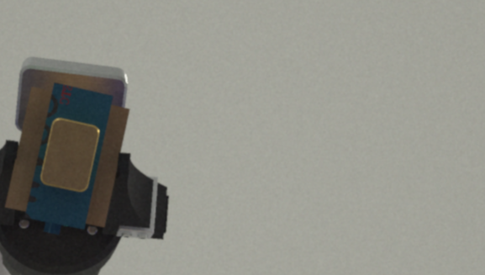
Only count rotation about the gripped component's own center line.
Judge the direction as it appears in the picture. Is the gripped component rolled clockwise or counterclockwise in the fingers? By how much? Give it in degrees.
Clockwise, 6°

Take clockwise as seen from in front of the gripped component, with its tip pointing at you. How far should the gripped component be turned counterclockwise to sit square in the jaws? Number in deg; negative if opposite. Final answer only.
6
